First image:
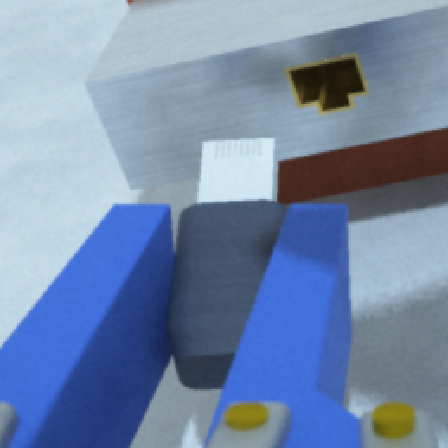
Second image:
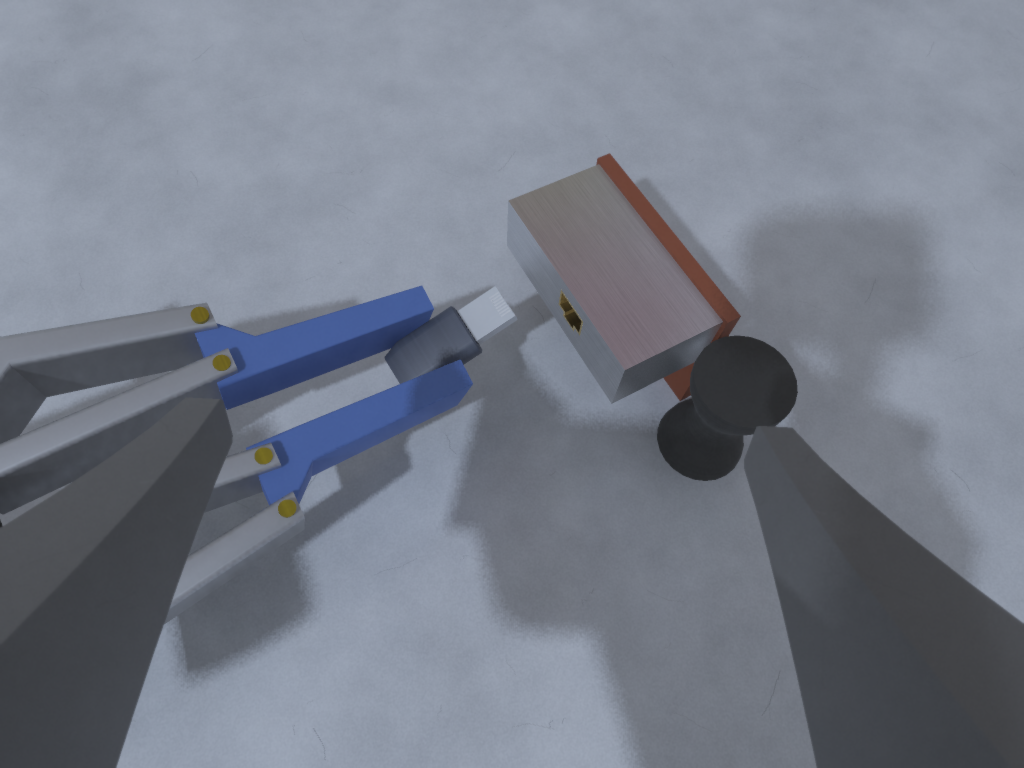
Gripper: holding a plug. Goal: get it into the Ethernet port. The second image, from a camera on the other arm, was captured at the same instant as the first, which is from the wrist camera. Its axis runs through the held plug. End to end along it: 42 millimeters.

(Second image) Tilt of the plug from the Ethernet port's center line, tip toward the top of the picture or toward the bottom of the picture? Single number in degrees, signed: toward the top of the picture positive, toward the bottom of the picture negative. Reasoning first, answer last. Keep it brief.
Tip at (507, 302)
30 mm back along its center line: (429, 354)
If it were straight, that would be at (421, 340)
The difference has a component of 15.2 px toward the bottom of the picture
At about 3.18 px/mm, that's 15.2 / 3.18 = 4.8 mm
Its tail end leans asin(4.8 / 30) = 9° that way, so its tip points toward the top of the picture
=> 9

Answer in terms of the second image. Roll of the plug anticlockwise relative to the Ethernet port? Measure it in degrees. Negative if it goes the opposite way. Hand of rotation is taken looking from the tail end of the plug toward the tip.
-13

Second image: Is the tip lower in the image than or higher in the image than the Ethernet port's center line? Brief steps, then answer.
Tip at (507, 302), Ethernet port at (570, 312)
Gap along the axis ≈ 15.3 mm
Pushed straight in, it lands at (548, 284)
Its miss has a component of 34.9 px toward the top of the picture
Scale that way ≈ 3.13 px/mm
Offset = 34.9 / 3.13 = 11.2 mm
=> higher

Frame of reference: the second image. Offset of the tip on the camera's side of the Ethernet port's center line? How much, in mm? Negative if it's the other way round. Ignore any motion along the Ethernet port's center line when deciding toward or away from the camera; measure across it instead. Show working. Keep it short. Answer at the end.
The second image: tip at (507, 302), Ethernet port at (570, 312)
The first image: tip at (241, 152), Ethernet port at (327, 81)
Let g be the gap along the axis, d the offset away from the second image's camera, and s the offset downward in the second image
s ≈ -11.1 mm
In the second image it looks 17.1 mm out along the axis: 0.94 g + 0.35 d + 0.01 s = 17.1
In the first image it looks 14.9 mm out along the axis: 0.49 g + 0.87 d - 0.01 s = 14.9
Solving: g = 15.2 mm, d = 8.5 mm
=> -8.5

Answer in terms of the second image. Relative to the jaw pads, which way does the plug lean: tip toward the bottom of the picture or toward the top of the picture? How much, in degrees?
5° up

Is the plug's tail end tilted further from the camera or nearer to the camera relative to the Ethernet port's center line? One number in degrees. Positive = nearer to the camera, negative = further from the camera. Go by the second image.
-15

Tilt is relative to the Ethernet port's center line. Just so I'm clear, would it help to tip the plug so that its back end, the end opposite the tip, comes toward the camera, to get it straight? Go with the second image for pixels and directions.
Yes
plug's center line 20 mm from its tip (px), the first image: (234, 247)
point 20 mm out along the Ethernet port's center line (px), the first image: (313, 139)
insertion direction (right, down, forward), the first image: [0.00, -0.47, 0.88]
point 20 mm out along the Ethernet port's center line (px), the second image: (514, 338)
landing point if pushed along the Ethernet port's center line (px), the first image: (256, 107)

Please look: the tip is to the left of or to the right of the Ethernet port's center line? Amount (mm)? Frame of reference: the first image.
10.7 mm left

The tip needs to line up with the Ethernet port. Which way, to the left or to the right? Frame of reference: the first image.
right
